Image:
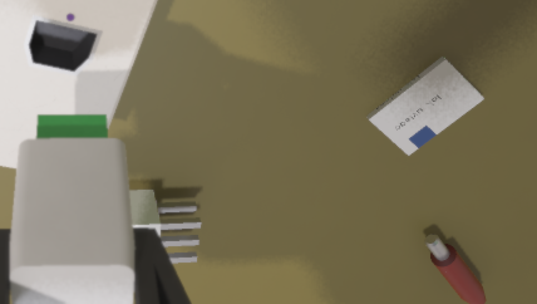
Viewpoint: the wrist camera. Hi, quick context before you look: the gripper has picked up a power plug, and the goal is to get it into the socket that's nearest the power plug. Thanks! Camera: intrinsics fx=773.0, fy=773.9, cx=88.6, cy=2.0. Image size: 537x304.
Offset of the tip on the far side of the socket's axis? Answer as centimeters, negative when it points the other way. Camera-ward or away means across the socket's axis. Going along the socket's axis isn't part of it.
0.59

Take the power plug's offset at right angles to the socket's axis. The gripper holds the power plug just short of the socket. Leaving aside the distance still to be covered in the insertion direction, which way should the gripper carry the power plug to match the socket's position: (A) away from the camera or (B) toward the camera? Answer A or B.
B

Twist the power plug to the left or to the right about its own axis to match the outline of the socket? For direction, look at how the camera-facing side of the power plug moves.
Right

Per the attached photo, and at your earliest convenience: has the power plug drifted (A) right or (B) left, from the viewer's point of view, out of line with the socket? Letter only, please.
A

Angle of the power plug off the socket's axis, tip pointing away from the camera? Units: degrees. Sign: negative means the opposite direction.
-2

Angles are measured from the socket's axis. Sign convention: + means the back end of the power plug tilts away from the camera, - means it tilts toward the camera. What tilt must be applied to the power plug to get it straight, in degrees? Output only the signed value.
-2

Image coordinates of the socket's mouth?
[60, 47]

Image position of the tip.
[72, 134]

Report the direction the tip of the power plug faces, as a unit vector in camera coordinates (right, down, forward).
[-0.02, -0.51, 0.86]

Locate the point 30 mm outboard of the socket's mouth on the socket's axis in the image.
[66, 120]

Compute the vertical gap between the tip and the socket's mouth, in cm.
2.71

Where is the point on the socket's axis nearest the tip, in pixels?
[66, 112]

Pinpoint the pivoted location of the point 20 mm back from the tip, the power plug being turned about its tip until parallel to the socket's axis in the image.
[78, 197]

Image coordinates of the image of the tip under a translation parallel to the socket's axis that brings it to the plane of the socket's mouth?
[65, 67]
